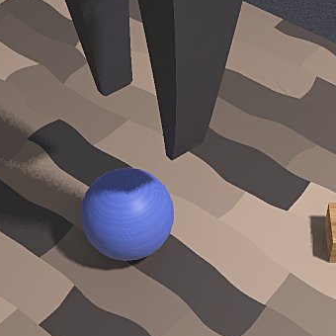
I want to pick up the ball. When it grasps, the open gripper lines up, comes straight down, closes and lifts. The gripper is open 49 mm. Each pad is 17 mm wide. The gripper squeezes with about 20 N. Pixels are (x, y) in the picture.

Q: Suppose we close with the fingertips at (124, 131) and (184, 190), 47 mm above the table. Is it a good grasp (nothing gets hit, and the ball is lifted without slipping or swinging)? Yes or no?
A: No
